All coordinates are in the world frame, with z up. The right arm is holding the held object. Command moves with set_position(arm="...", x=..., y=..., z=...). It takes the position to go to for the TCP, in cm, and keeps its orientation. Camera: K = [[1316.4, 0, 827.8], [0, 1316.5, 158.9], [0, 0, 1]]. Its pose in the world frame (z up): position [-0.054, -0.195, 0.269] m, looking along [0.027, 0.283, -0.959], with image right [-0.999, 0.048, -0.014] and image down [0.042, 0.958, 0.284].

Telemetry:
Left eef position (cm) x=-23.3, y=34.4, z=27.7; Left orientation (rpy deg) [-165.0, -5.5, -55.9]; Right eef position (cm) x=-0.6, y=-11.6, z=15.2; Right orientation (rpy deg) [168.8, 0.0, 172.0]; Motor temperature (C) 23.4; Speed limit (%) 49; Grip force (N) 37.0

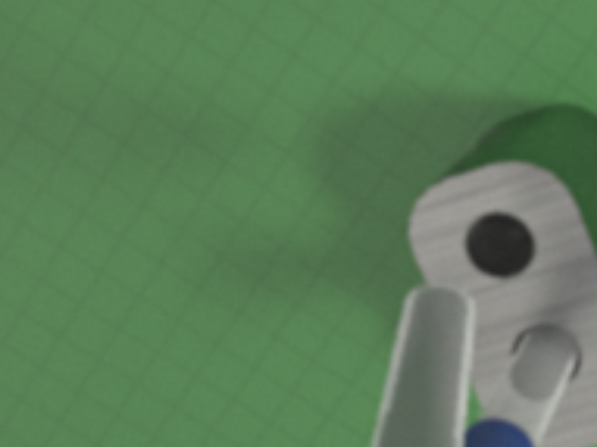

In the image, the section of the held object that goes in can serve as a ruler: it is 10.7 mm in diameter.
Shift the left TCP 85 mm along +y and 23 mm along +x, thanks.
set_position(arm="left", x=-21.0, y=42.9, z=27.7)
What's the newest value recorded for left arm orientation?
[-165.0, -5.5, -55.9]
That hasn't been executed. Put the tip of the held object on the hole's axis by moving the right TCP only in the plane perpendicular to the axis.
set_position(arm="right", x=-0.6, y=-11.3, z=15.2)
